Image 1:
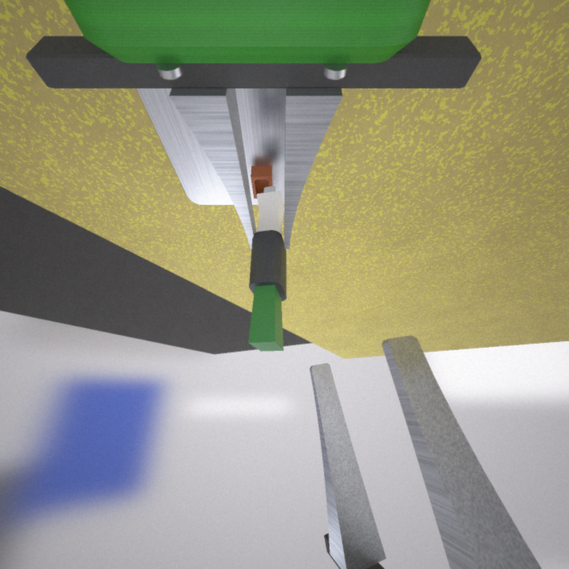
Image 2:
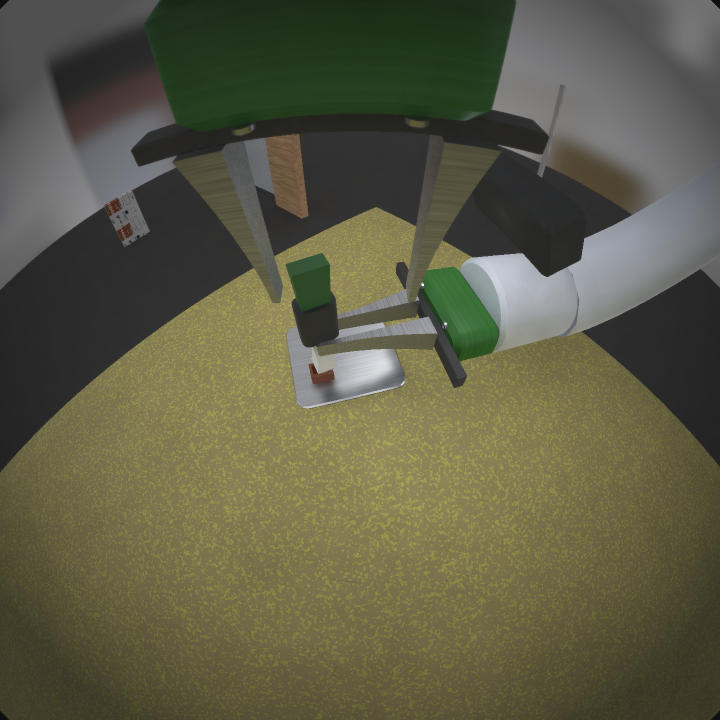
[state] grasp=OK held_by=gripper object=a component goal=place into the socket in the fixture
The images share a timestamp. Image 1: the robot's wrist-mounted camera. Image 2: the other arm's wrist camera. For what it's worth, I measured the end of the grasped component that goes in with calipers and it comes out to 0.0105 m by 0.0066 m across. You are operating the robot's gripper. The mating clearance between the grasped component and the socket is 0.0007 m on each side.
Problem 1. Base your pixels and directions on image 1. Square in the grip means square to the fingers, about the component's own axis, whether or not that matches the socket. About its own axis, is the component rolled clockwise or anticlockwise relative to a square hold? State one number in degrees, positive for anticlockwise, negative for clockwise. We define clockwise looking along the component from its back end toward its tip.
10

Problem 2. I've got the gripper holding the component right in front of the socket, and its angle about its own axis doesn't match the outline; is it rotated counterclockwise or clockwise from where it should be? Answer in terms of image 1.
It's rotated 10° counterclockwise from where it should be.

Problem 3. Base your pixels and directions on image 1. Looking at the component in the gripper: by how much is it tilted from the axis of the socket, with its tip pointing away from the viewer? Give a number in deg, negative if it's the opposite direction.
0

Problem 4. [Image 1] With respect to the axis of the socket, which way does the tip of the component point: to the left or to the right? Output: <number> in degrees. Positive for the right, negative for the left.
0

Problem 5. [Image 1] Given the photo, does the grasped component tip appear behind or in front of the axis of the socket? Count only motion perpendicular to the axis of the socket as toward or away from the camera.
In front

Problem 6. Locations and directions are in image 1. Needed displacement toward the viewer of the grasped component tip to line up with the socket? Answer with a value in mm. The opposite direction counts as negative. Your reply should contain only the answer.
-3.3

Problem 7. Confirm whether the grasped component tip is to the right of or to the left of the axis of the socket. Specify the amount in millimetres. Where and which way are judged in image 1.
5.3 mm right

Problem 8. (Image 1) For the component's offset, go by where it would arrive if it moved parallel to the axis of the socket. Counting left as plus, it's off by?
-5.3 mm

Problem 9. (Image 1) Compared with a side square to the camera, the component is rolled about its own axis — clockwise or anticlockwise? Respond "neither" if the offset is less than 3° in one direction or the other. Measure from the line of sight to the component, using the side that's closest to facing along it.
Anticlockwise
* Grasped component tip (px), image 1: (271, 194)
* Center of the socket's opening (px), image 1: (262, 188)
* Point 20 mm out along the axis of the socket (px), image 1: (261, 215)
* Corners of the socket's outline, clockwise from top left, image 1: (254, 179), (268, 179), (269, 196), (256, 196)
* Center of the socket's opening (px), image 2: (320, 368)
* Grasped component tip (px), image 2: (325, 367)
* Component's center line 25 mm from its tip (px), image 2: (321, 344)
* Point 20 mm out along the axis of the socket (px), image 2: (317, 350)
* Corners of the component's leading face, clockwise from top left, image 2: (316, 366), (330, 361), (334, 368), (319, 374)
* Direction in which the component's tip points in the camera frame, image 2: [0.01, 0.57, 0.82]
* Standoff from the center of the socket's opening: 7.6 mm
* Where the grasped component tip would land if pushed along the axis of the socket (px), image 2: (326, 373)
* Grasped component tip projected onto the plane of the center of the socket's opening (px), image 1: (271, 184)

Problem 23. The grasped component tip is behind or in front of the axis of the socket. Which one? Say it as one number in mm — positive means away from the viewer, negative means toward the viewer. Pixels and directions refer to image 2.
-5.4

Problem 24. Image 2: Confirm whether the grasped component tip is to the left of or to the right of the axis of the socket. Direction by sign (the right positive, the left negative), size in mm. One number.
3.0
